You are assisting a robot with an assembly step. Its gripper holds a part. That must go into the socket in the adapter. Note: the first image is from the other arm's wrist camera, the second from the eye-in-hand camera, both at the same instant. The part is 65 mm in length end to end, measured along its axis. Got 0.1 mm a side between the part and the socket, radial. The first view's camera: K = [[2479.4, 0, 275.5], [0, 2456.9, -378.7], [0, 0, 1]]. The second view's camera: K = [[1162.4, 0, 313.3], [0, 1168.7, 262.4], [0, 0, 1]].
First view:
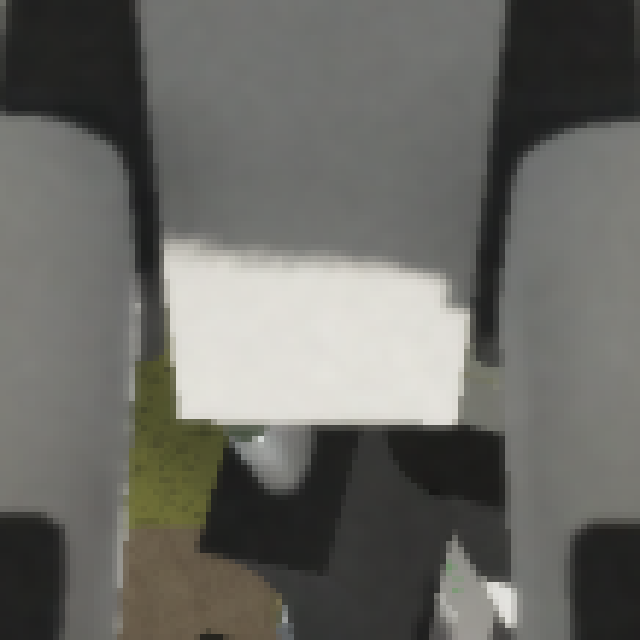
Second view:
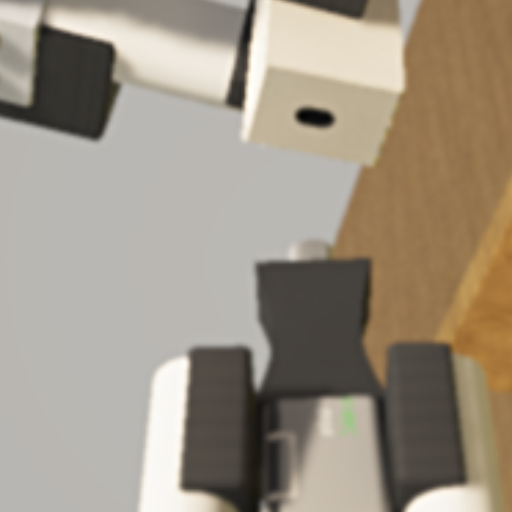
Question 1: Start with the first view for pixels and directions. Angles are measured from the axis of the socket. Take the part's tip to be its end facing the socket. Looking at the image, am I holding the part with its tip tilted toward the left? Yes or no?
Yes
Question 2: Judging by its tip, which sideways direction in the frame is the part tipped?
Left
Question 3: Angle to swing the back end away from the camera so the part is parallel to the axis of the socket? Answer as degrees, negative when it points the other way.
1
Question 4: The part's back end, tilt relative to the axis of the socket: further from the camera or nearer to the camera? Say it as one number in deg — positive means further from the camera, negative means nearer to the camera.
-1
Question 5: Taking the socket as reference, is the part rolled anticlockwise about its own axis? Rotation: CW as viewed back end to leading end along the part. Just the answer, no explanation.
yes
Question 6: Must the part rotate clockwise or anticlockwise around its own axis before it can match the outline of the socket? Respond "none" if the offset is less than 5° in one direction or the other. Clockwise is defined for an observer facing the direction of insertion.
clockwise
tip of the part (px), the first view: (251, 403)
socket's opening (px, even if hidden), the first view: (314, 270)
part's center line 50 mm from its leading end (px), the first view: (409, 633)
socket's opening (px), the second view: (314, 117)
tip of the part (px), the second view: (311, 249)
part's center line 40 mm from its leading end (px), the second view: (322, 441)
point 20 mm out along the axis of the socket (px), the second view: (311, 210)
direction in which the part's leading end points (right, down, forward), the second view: [-0.03, -0.55, 0.83]
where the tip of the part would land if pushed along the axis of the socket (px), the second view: (315, 139)
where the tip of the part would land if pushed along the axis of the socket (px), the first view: (245, 254)
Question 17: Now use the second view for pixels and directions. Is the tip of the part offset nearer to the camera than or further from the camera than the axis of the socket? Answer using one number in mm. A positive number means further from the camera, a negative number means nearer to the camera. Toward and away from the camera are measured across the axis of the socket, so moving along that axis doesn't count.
4.4
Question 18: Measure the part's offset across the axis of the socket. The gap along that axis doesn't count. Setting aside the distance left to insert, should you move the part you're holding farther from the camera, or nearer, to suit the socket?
Nearer
